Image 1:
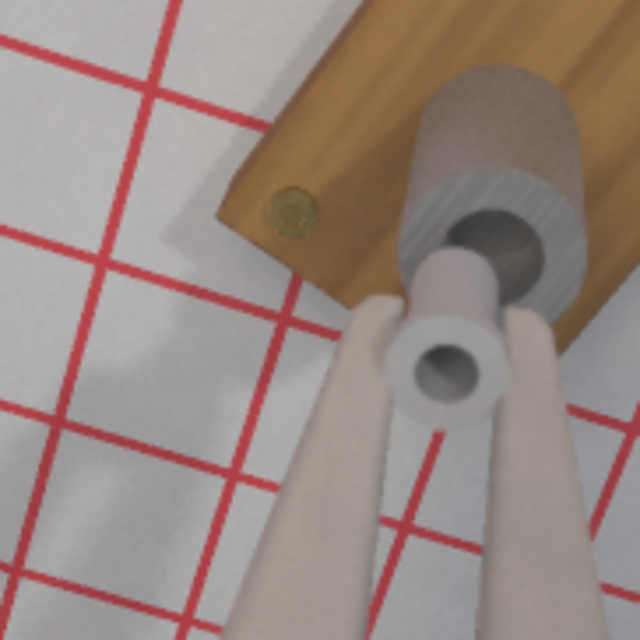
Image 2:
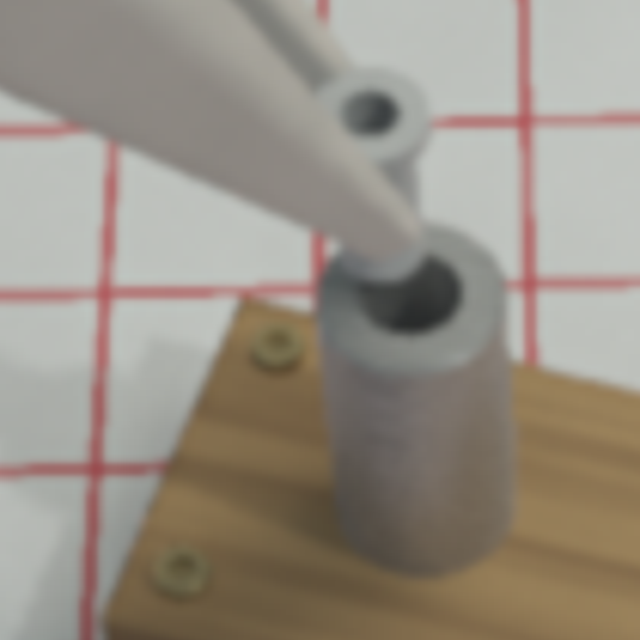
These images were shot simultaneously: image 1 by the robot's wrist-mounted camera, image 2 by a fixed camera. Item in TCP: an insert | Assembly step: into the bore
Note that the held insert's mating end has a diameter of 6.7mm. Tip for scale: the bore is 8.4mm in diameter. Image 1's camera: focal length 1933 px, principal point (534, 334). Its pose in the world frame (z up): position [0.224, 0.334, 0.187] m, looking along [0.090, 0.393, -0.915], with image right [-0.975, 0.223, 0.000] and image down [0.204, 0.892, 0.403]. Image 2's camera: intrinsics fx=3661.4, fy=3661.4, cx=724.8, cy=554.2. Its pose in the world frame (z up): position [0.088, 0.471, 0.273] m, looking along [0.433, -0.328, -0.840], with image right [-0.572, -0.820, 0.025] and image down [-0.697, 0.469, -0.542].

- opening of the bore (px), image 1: (492, 258)
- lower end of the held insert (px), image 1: (455, 287)
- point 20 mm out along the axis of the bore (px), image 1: (486, 362)
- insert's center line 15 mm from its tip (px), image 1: (447, 367)
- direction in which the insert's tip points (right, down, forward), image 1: [0.00, -0.40, 0.92]
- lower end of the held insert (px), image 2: (381, 247)
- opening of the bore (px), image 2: (410, 293)
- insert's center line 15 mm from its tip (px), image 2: (370, 123)
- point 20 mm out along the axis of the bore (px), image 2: (397, 129)
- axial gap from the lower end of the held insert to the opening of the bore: 3.0 mm
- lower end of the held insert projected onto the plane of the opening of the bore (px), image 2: (383, 271)
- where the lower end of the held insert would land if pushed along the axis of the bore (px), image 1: (456, 273)
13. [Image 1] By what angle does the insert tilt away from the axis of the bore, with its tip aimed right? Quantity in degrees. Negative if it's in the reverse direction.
0
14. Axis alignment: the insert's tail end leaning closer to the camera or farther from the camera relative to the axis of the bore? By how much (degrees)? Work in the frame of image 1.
0°
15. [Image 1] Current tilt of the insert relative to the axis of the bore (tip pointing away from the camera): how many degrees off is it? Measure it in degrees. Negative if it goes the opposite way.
0
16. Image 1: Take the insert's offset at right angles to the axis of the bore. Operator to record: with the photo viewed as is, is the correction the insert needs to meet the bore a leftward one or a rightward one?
Rightward
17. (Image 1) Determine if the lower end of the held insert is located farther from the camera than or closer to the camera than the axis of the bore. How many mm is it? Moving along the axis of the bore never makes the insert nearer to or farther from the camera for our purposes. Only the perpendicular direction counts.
farther, 1.5 mm
